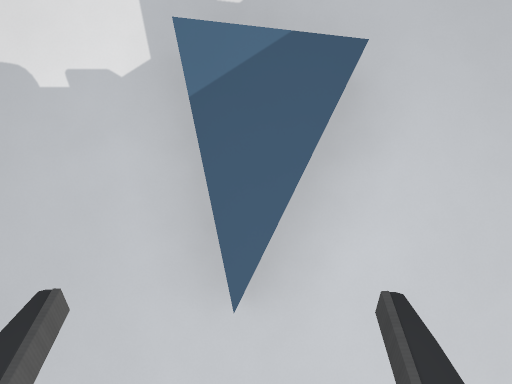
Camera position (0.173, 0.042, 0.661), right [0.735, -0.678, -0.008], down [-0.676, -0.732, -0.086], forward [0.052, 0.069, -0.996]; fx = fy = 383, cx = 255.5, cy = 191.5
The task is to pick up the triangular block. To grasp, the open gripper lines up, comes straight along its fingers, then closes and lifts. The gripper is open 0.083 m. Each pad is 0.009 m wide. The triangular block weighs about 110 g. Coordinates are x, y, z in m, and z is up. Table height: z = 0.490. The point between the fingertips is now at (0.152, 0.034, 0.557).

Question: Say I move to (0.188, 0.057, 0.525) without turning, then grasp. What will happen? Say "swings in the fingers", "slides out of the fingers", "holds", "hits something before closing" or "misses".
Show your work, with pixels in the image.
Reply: Open fingertips: (144, 164) and (375, 165)
Their height above the table: 0.035 m
Way in: clear.
Between the pads: nothing. They close 0.004 m short of it.
Answer: misses

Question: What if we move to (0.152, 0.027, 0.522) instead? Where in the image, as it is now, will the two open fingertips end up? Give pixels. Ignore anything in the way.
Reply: (127, 293) and (360, 295)

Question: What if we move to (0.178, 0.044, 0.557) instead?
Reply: (115, 206) and (420, 207)
